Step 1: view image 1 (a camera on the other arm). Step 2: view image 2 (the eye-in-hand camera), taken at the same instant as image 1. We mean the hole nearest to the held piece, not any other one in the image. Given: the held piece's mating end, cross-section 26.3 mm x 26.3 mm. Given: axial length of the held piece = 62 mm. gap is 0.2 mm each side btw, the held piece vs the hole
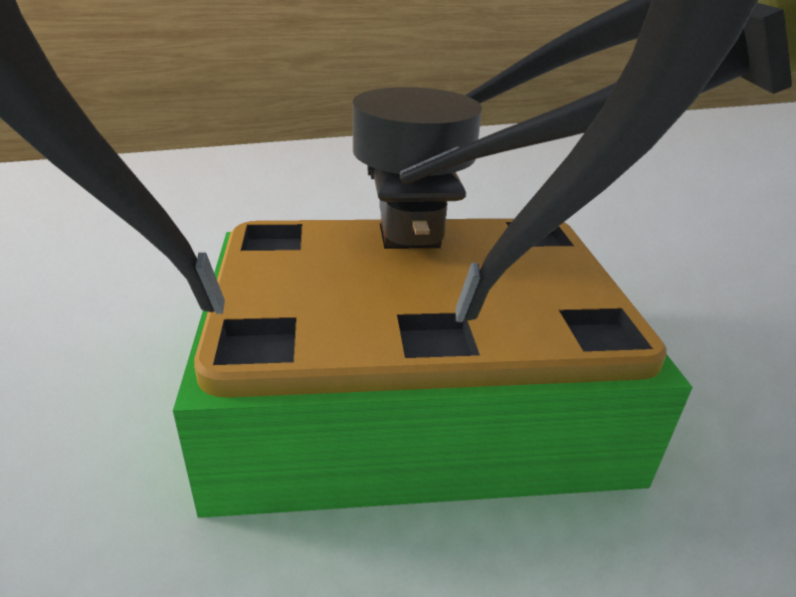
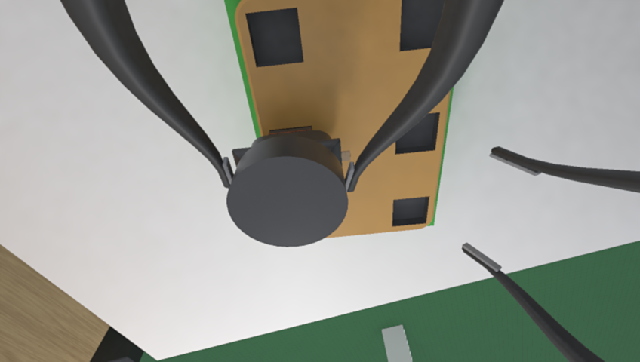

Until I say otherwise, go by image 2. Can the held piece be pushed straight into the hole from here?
Yes. It's lined up and straight, so slide it straight in.

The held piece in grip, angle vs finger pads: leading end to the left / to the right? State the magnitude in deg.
0 degrees

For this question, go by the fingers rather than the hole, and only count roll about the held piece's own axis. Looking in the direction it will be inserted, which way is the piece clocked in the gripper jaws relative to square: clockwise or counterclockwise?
Counterclockwise

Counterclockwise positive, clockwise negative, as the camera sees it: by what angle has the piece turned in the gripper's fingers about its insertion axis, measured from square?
9°
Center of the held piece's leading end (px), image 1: x=409, y=234
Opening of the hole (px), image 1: x=409, y=235
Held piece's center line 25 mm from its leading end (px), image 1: x=412, y=185
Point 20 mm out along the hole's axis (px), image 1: x=411, y=196
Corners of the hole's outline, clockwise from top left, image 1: x=379, y=223, x=432, y=222, x=441, y=248, x=384, y=248
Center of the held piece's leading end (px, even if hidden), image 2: x=293, y=146
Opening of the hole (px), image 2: x=293, y=146
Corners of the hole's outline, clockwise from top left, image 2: x=269, y=130, x=311, y=125, x=316, y=162, x=276, y=166
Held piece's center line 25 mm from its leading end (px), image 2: x=291, y=166
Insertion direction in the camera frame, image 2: [-0.03, -0.55, 0.83]
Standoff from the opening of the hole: 0 mm
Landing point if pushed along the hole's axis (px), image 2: x=293, y=146
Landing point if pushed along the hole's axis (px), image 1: x=409, y=235
